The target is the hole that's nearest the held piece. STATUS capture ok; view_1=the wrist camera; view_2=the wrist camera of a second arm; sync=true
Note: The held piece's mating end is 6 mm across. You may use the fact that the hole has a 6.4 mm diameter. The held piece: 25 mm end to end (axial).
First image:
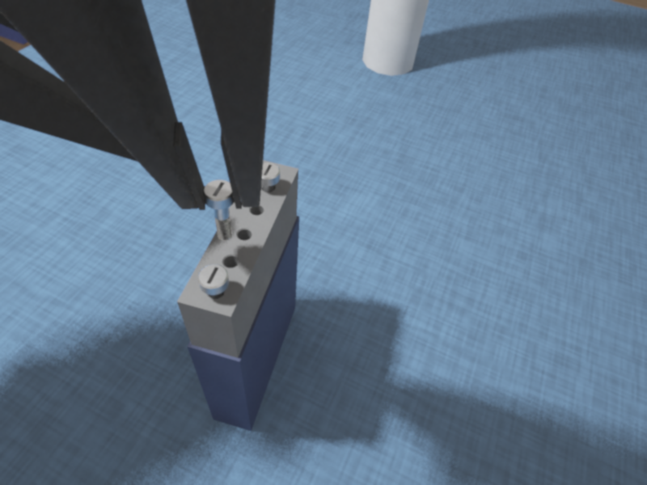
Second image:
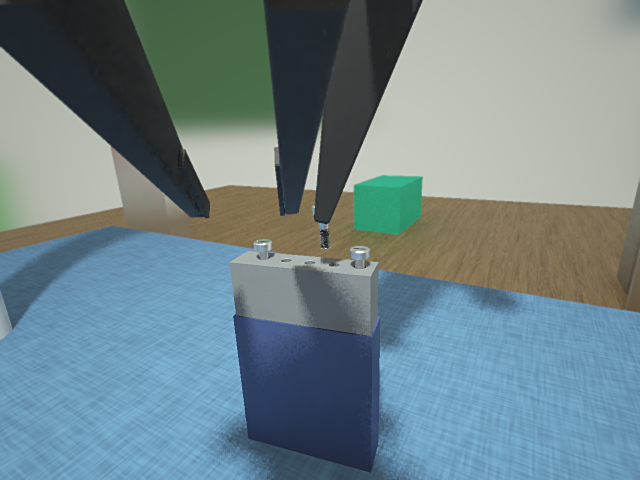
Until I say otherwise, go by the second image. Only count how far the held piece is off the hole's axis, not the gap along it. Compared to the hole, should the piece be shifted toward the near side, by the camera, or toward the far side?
Toward the far side, 2 mm.
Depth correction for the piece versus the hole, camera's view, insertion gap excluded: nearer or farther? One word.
farther
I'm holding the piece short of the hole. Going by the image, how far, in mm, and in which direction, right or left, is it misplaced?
5 mm, left
